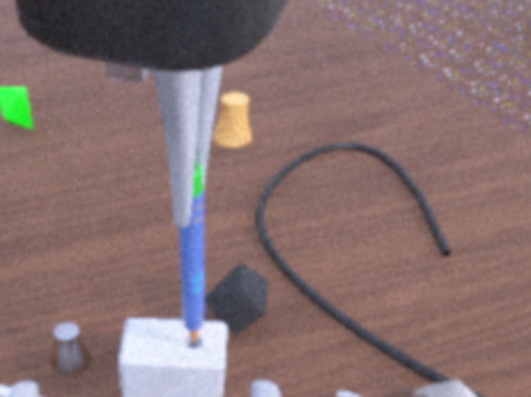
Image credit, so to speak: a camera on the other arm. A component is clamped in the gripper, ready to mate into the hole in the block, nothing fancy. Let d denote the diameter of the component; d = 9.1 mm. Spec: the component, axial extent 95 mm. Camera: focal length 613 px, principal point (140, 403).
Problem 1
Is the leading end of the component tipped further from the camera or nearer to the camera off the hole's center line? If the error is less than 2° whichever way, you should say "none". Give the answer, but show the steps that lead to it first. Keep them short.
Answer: If it were straight, the component would be seen about 46° from end-on
It's seen about 38° from end-on
Its rear end leans 46 - 38 = 8° nearer to the camera, so its leading end points further from the camera
Answer: further

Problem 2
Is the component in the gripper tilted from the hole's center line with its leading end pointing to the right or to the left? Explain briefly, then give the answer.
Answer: Leading end at (194, 343)
50 mm back along its center line: (191, 266)
If it were straight, that would be at (199, 254)
The difference has a component of 6.6 px to the left
At about 2.5 px/mm, that's 6.6 / 2.5 = 2.6 mm
Its rear end leans asin(2.6 / 50) = 3° that way, so its leading end points to the right
Answer: right
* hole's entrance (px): (193, 341)
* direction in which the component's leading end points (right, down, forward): [0.09, 0.54, 0.84]
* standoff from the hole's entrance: 3.1 mm
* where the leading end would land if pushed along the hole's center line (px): (193, 348)
